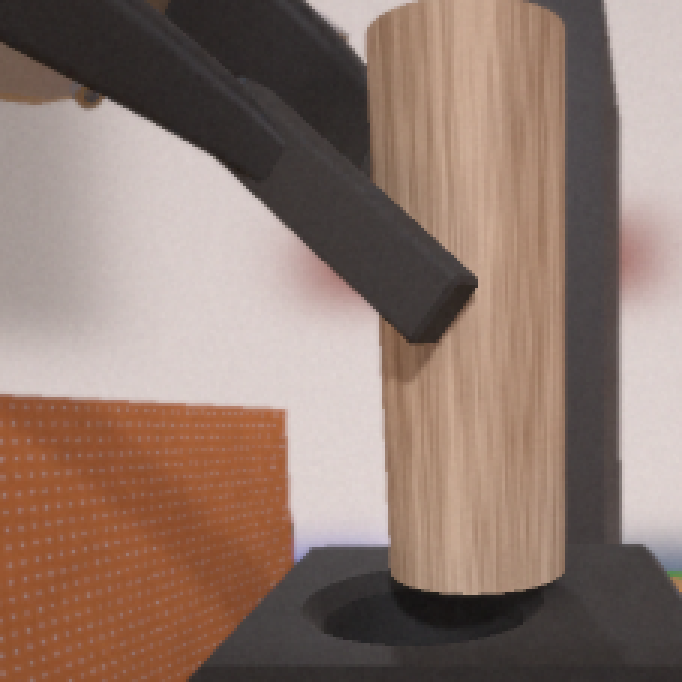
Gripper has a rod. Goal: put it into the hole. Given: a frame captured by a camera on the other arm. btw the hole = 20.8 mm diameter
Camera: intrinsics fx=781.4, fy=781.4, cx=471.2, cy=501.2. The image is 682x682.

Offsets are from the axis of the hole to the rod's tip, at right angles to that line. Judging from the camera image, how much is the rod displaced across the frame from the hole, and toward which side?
5.9 mm toward the right
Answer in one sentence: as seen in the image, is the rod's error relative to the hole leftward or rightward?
Its error is rightward.
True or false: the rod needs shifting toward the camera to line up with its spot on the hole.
True
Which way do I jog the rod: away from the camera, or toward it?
toward
